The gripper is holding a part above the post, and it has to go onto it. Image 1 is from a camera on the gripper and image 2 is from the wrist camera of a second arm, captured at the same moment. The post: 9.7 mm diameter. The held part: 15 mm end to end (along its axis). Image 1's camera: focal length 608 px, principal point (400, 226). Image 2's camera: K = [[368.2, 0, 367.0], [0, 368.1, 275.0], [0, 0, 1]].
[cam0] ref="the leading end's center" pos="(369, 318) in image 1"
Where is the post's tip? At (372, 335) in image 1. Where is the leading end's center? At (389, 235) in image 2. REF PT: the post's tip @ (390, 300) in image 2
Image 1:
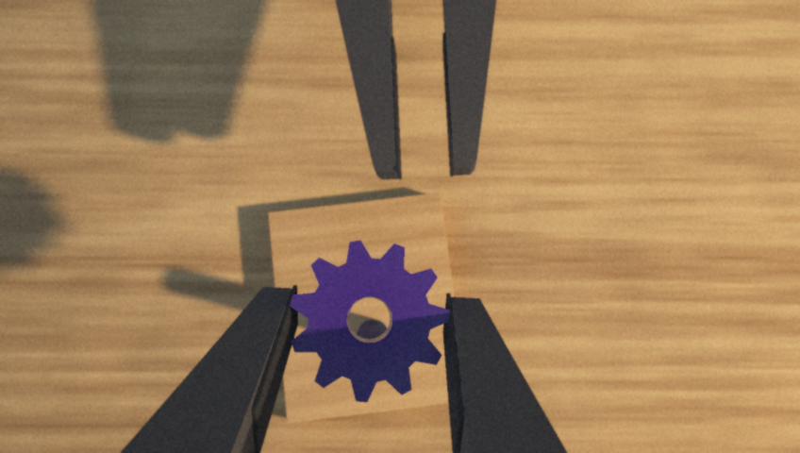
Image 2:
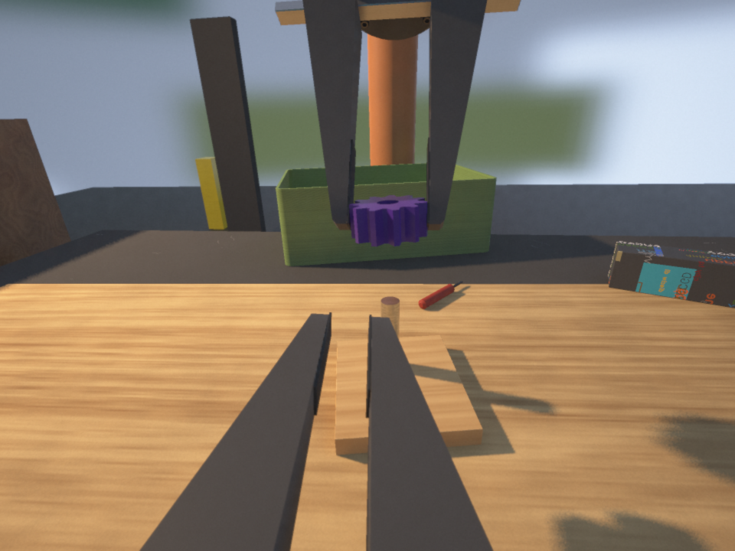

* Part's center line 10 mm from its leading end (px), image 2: (388, 213)
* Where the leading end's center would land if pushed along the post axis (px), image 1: (373, 318)
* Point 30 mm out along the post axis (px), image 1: (369, 339)
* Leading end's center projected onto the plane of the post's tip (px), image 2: (389, 305)
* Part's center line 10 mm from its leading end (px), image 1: (369, 319)
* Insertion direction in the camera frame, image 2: [0.03, 0.92, 0.39]
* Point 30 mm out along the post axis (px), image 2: (389, 245)

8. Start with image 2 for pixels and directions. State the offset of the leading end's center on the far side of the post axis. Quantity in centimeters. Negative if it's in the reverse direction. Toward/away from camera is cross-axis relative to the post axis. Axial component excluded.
-0.52

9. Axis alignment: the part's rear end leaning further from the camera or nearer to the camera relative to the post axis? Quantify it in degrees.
1 degree further
